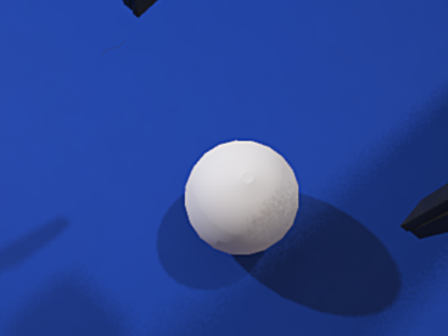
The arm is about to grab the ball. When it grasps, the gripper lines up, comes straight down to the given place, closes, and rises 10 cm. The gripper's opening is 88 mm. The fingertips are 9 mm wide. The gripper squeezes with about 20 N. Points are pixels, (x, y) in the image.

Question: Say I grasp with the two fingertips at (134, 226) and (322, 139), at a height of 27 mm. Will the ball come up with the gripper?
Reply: Yes
